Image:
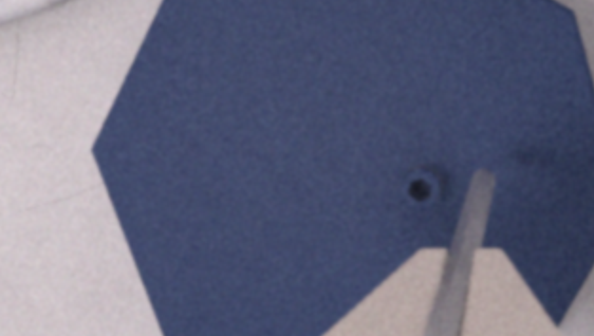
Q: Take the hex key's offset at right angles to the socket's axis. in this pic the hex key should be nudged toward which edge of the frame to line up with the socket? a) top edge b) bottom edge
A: b

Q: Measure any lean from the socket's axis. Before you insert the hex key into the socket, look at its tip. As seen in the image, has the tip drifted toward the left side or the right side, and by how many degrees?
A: The right side, 2 degrees

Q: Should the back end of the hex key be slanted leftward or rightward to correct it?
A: It should be slanted rightward.

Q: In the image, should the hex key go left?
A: Yes

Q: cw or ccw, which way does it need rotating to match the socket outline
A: cw

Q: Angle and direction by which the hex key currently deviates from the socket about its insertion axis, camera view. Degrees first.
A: 10° counterclockwise

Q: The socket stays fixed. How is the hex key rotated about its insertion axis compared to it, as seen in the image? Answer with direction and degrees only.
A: counterclockwise 10 degrees

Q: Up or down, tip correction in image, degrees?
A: Down 7°
